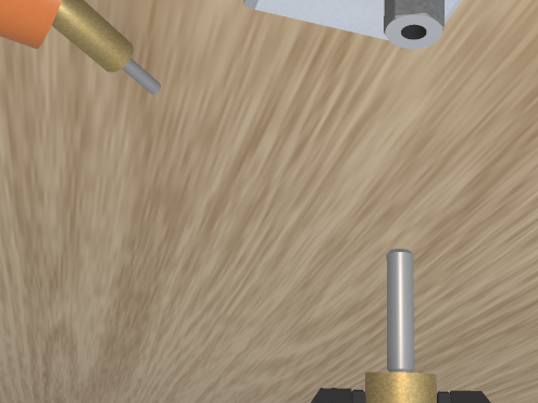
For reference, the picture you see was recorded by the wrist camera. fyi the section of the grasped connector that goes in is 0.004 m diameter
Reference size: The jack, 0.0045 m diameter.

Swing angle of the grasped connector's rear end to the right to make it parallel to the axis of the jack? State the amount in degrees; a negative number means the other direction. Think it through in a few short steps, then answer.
Tip at (399, 250)
20 mm back along its center line: (400, 388)
If it were straight, that would be at (398, 384)
The difference has a component of 2.4 px to the right
At about 7.1 px/mm, that's 2.4 / 7.1 = 0.3 mm
Its rear end leans asin(0.3 / 20) = 1° that way, so its tip points to the left
So: -1
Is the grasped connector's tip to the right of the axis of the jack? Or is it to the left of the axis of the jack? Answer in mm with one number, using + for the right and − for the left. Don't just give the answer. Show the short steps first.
Tip at (399, 250), jack at (413, 32)
Gap along the axis ≈ 41.5 mm
Pushed straight in, it lands at (402, 28)
Its miss has a component of 11.2 px to the left
Scale that way ≈ 5.74 px/mm
Offset = 11.2 / 5.74 = 2.0 mm
So: -2.0
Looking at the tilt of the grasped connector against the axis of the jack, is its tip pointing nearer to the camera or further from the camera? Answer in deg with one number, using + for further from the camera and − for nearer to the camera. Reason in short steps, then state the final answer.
If it were straight, the grasped connector would be seen about 69° from end-on
It's seen about 80° from end-on
Its rear end leans 80 - 69 = 11° further from the camera, so its tip points nearer to the camera
So: -11
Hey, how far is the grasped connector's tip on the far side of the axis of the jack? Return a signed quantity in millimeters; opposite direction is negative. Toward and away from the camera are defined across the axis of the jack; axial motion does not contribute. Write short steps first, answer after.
Tip at (399, 250), jack at (413, 32)
Gap along the axis ≈ 41.5 mm
Pushed straight in, it lands at (402, 28)
Its miss has a component of 4.1 px nearer to the camera
Scale that way ≈ 3.41 px/mm
Offset = 4.1 / 3.41 = 1.2 mm
So: -1.2
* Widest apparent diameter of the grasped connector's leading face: 19 px
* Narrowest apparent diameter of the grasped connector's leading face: 3 px
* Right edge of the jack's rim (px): (426, 32)
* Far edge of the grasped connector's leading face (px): (399, 252)
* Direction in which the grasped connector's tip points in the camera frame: [0.03, -0.95, 0.30]
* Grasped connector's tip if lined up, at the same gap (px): (412, 253)
